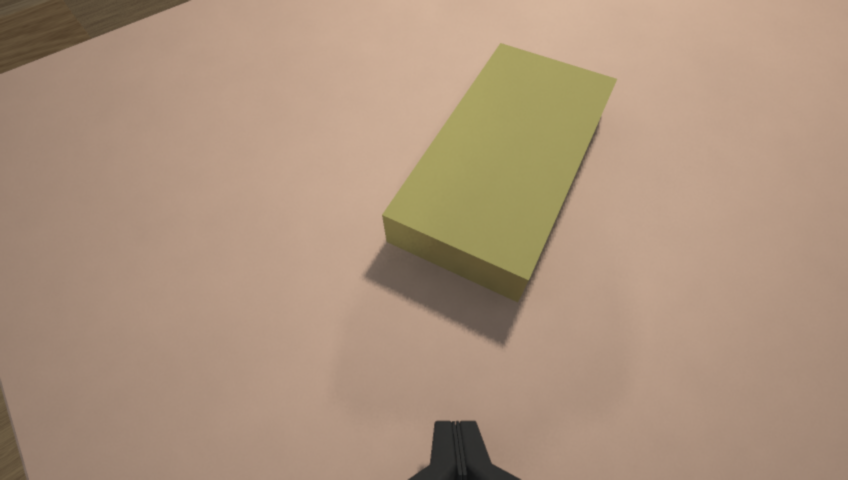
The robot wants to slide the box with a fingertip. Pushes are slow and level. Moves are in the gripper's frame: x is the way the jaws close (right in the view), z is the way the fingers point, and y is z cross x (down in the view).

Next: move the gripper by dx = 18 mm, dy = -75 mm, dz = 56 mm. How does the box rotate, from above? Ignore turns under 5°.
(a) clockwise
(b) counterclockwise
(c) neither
c

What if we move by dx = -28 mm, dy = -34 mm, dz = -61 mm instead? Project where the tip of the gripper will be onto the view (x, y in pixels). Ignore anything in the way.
[340, 464]

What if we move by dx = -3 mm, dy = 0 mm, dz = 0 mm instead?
[447, 443]

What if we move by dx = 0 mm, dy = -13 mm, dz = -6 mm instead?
[456, 418]
